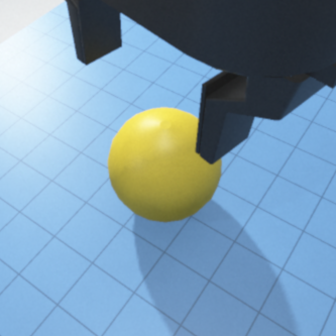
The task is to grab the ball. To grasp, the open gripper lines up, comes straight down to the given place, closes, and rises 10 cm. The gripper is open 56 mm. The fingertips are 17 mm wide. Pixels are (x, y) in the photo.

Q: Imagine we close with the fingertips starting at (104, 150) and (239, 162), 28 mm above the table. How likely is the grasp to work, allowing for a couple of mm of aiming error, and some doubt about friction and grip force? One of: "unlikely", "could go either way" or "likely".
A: likely
